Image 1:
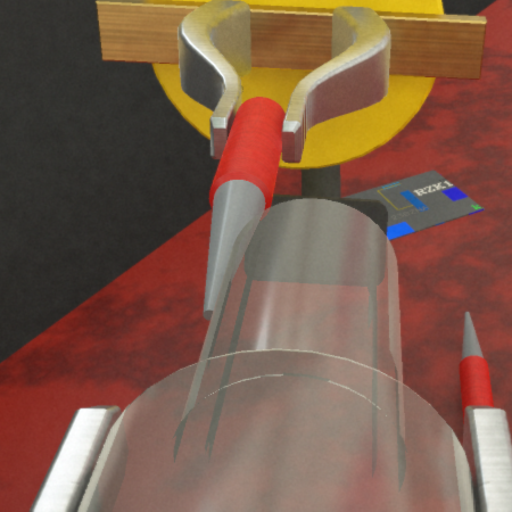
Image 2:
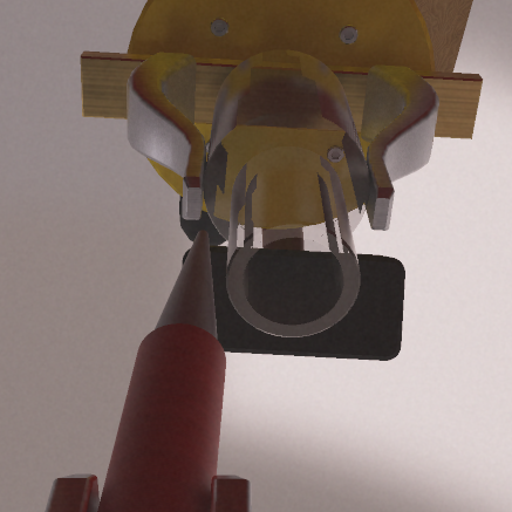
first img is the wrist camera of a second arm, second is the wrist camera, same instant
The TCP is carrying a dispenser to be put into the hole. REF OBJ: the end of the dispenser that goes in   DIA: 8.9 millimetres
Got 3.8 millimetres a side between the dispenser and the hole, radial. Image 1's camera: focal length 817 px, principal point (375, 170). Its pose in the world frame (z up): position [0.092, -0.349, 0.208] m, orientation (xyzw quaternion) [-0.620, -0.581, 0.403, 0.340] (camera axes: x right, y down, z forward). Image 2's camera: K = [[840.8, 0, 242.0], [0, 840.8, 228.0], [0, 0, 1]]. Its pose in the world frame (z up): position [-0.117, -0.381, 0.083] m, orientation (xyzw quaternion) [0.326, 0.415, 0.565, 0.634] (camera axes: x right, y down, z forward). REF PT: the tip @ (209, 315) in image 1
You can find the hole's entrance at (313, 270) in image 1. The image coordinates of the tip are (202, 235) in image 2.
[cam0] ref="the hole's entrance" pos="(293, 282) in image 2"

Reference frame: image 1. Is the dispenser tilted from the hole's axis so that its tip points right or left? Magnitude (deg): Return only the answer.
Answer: Right, 1°
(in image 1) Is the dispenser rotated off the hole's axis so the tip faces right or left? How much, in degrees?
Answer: Right, 1°
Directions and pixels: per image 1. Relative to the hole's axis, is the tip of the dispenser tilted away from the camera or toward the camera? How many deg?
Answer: 0°
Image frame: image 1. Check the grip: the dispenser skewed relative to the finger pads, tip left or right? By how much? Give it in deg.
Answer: Right, 2°
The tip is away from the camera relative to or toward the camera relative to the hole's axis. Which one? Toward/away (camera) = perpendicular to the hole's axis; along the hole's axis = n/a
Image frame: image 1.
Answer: Away
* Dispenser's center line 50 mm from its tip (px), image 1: (251, 156)
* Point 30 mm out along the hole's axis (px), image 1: (326, 168)
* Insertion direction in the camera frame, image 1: [0.00, 0.45, -0.89]
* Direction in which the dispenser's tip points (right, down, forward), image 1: [0.02, 0.45, -0.89]
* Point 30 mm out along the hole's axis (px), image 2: (301, 398)
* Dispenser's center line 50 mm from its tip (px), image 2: (164, 459)
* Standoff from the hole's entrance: 2.4 mm
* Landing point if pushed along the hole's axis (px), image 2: (203, 228)
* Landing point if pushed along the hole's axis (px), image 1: (206, 325)
